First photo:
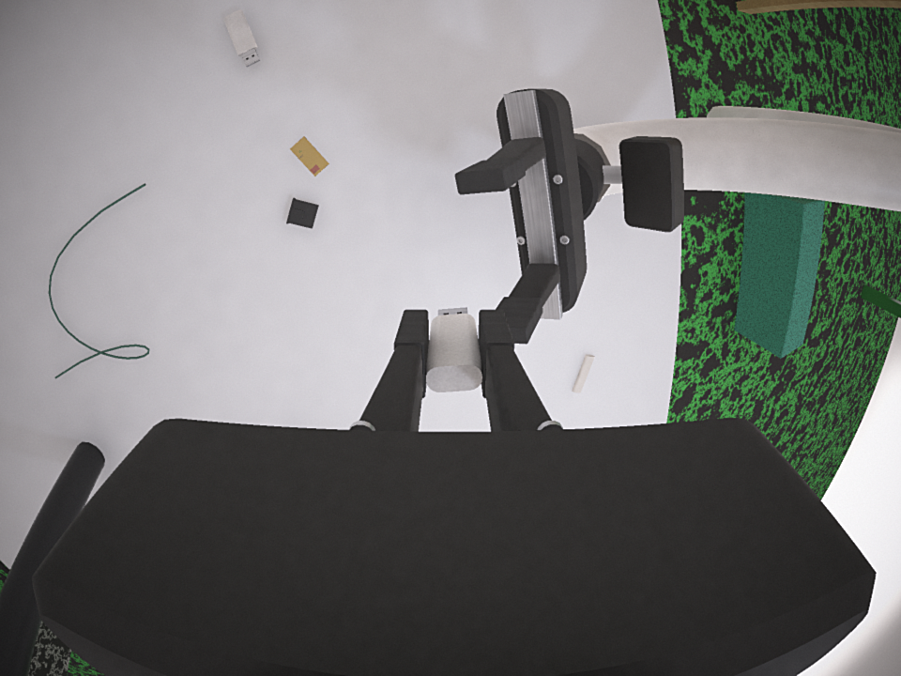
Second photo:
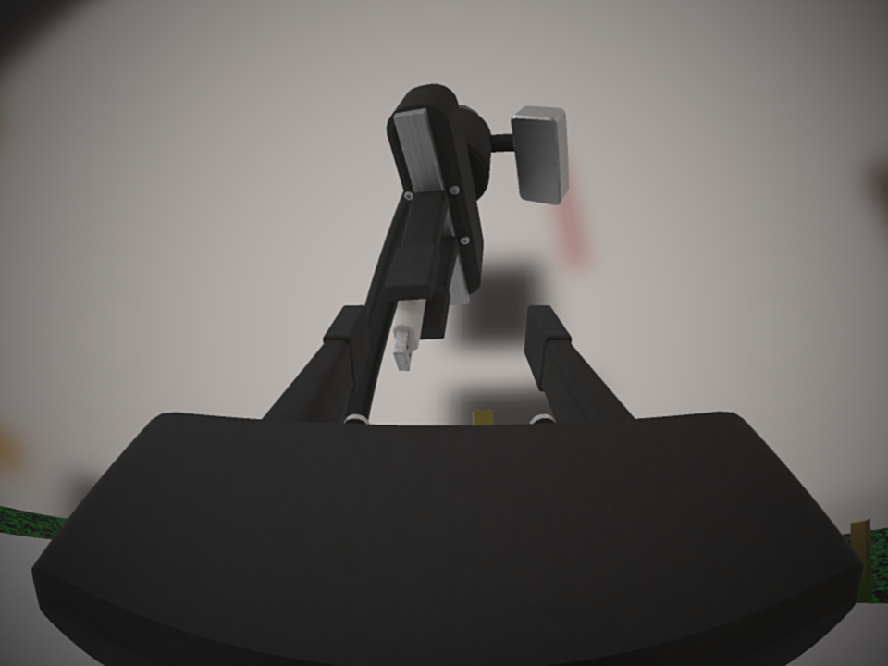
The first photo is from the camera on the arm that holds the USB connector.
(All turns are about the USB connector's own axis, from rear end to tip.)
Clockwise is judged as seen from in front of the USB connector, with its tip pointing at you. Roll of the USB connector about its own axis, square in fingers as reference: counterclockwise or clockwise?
Clockwise
